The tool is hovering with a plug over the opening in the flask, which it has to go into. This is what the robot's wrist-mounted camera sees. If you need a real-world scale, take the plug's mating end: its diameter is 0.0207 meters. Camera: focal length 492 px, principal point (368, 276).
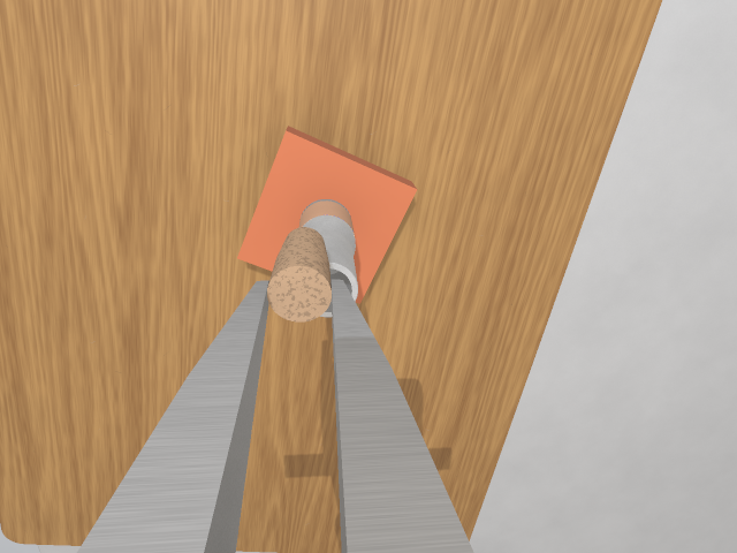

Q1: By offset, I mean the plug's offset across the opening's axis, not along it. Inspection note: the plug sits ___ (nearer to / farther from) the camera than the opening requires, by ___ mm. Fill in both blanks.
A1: Nearer to, 22 mm

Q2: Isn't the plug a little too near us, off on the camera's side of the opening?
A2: Yes

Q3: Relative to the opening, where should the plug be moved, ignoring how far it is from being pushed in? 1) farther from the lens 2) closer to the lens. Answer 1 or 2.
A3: 1

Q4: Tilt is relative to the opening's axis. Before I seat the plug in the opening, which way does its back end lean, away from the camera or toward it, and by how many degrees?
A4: Away from the camera, by 3 degrees.

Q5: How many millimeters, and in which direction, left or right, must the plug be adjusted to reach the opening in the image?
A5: 10 mm, right

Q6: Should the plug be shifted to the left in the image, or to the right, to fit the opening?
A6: It should be shifted to the right.
